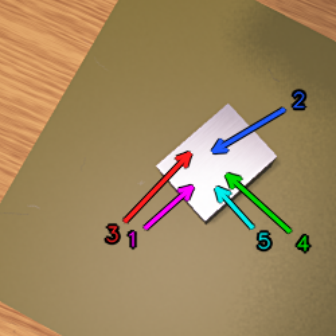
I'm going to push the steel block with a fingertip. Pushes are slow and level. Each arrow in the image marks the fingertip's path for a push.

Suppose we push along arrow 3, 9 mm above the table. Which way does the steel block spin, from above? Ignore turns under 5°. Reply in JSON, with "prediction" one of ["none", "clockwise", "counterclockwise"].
{"prediction": "clockwise"}
